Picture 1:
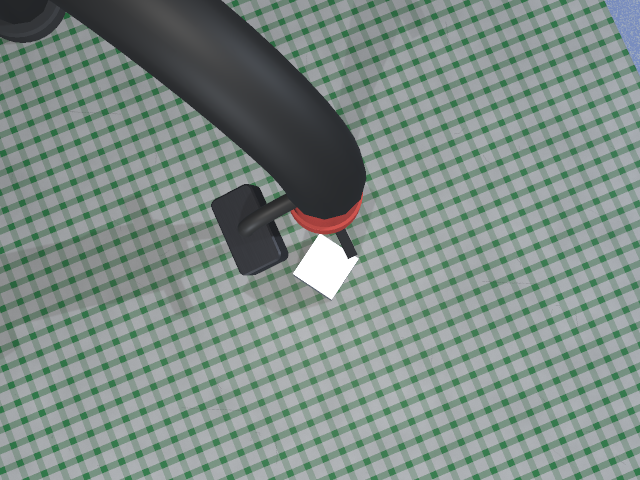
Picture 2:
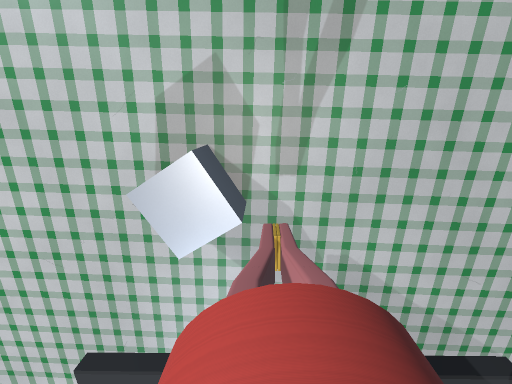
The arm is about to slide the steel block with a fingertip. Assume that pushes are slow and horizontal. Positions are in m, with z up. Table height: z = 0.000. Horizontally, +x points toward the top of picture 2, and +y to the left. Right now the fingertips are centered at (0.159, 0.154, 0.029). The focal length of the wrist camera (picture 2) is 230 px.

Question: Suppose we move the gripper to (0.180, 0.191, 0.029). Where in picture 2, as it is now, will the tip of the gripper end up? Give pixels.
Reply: (210, 205)

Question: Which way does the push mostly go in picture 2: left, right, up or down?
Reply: left

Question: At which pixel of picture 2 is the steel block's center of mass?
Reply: (193, 198)

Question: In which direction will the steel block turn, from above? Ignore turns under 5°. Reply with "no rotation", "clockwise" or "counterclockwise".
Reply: counterclockwise
